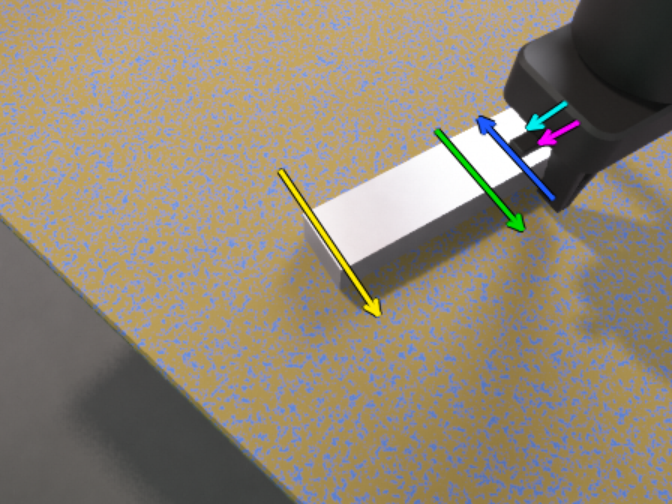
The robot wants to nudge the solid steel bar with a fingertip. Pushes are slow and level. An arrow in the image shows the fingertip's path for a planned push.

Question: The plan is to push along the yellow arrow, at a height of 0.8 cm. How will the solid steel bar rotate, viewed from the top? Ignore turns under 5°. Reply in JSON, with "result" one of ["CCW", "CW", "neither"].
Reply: {"result": "CCW"}
